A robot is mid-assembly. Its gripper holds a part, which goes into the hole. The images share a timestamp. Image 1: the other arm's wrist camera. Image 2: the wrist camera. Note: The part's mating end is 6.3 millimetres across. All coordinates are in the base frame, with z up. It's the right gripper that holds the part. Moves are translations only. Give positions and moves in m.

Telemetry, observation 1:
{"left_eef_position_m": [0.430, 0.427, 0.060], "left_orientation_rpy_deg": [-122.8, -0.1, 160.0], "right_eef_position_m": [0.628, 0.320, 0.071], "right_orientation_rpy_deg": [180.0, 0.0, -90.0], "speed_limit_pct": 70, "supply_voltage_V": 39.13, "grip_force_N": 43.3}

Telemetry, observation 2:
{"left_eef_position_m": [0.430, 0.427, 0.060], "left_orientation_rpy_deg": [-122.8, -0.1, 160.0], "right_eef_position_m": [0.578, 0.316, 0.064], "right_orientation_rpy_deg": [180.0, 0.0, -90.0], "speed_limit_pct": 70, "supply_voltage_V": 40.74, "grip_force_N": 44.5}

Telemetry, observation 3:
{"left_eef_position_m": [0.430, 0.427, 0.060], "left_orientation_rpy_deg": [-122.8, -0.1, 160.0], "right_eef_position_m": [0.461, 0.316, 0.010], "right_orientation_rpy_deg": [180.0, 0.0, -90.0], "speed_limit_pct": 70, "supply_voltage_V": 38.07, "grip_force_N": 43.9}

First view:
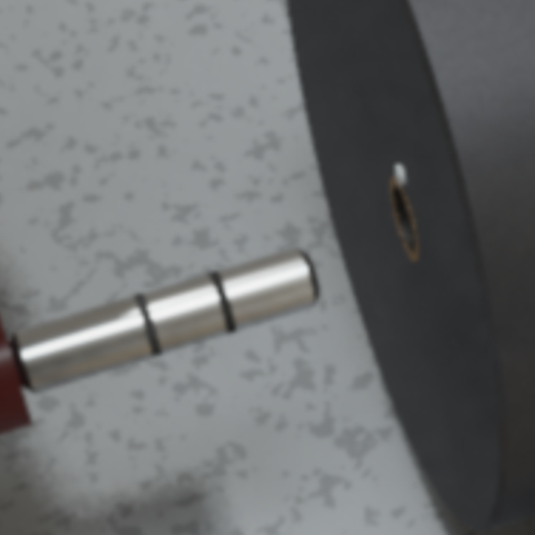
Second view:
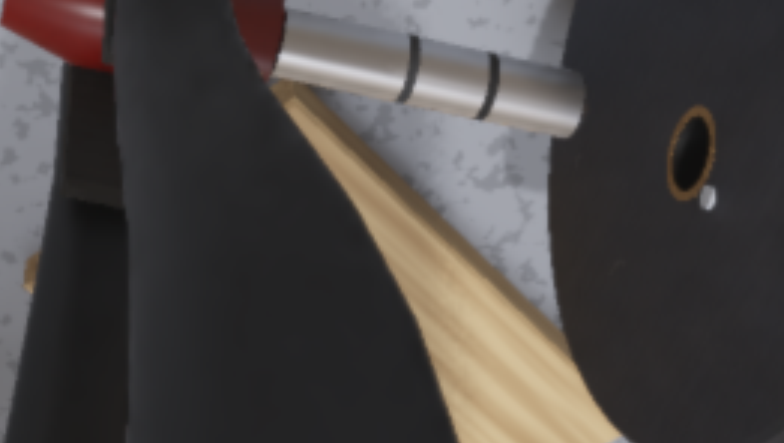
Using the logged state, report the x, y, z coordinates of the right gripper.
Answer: [0.461, 0.316, 0.010]

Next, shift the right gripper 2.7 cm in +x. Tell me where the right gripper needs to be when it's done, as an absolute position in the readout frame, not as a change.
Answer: [0.488, 0.316, 0.010]
